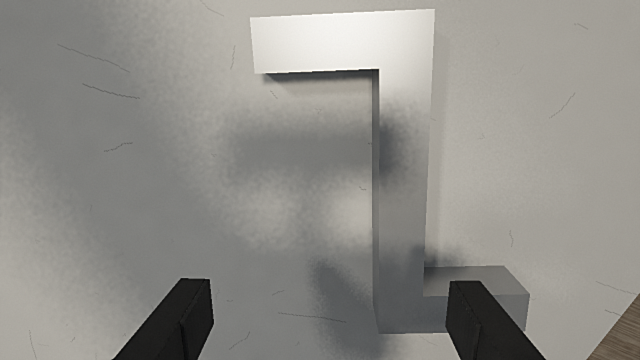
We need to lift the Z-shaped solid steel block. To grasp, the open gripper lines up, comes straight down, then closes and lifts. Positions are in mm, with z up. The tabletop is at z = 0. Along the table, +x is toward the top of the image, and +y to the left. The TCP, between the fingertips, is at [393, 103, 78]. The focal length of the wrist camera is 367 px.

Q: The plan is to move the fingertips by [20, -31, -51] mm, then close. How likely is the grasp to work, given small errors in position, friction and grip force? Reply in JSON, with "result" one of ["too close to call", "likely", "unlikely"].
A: {"result": "too close to call"}

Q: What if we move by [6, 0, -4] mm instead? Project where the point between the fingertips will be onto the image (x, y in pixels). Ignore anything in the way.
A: [328, 277]

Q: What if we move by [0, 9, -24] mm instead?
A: [306, 263]
